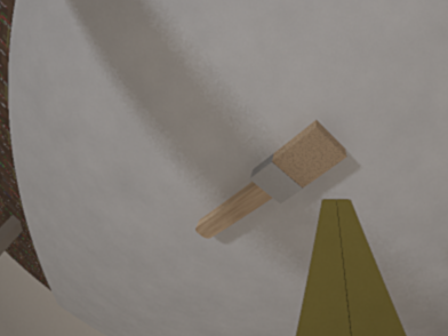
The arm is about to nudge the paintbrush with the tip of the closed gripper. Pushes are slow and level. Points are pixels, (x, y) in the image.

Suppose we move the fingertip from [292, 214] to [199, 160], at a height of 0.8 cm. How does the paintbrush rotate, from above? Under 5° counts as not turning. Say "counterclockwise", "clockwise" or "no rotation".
clockwise
